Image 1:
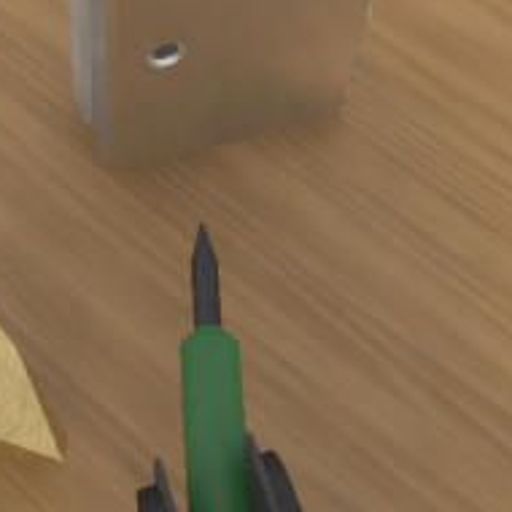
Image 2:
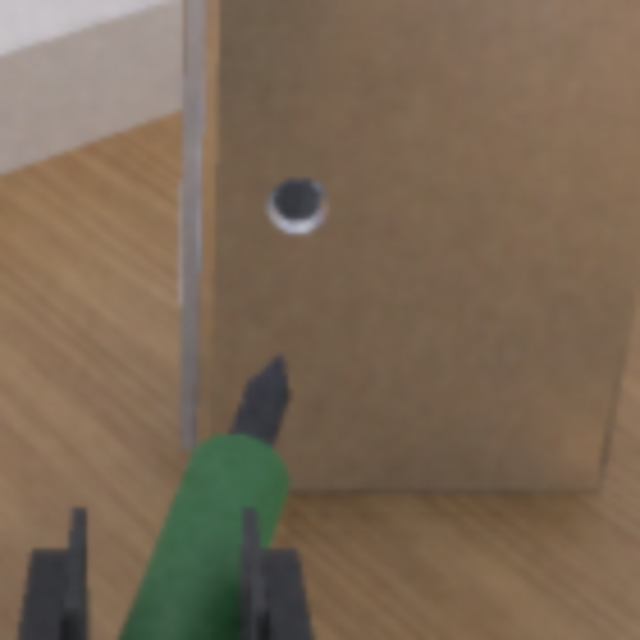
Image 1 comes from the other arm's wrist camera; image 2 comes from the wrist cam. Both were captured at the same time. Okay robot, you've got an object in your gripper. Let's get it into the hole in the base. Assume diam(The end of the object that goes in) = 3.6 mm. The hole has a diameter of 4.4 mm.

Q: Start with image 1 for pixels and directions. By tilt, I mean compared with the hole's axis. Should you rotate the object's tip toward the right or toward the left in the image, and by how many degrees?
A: Toward the left, 14°

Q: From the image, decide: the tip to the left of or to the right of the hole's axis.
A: left

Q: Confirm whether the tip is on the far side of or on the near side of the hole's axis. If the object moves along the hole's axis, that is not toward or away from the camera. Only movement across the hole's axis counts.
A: near side

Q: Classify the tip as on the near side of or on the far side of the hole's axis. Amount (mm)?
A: near side, 1.4 mm

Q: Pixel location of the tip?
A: (201, 223)

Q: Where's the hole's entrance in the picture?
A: (166, 55)

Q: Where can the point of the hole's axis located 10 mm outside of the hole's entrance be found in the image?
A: (186, 112)

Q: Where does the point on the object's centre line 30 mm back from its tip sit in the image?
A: (216, 453)

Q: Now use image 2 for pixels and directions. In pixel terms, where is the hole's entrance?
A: (298, 205)

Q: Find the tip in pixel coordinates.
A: (280, 357)

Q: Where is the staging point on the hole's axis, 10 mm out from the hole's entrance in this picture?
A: (305, 258)

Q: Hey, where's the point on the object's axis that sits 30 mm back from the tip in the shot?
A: (198, 588)

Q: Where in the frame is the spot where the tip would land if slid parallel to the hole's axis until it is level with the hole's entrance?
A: (264, 197)

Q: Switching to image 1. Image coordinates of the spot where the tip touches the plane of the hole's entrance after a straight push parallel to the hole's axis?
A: (146, 57)

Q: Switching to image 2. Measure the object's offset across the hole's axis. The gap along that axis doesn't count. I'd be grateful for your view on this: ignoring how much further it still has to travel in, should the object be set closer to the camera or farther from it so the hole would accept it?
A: farther

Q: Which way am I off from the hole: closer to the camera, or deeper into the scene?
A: Closer to the camera.
